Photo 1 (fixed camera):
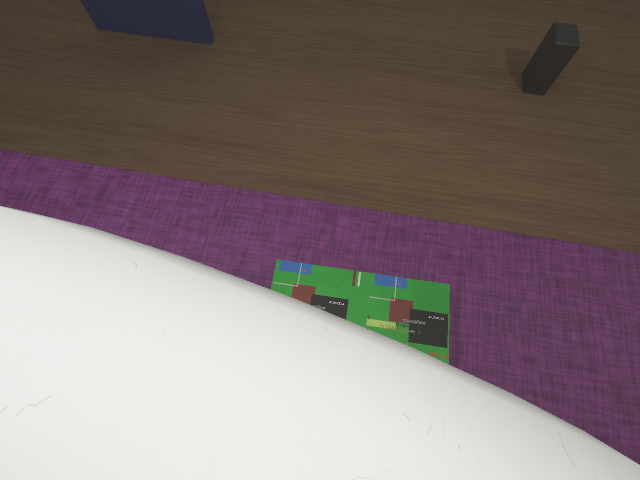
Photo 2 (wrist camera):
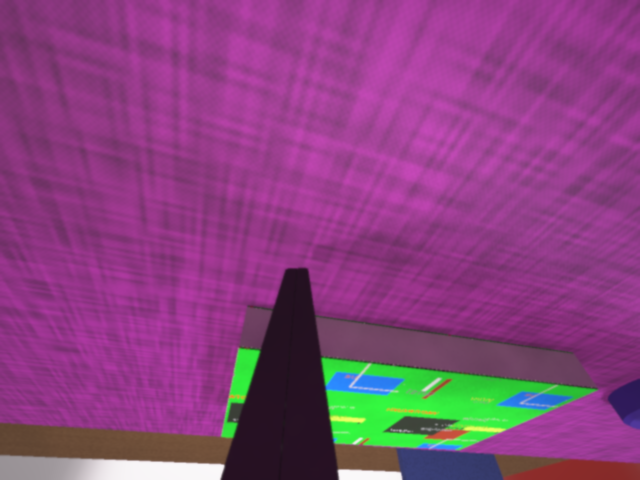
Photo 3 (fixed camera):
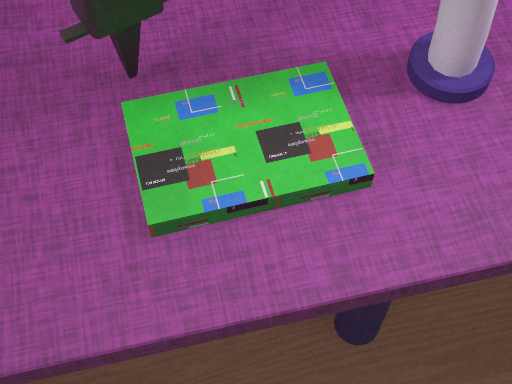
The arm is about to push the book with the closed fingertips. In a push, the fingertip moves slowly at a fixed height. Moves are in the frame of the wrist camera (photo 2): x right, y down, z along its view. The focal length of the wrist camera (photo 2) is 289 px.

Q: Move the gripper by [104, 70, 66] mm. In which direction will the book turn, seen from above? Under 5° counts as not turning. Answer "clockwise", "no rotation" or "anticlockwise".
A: clockwise

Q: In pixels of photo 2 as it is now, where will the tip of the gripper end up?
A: [468, 370]

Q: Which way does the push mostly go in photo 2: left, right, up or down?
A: right

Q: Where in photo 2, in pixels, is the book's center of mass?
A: [383, 398]
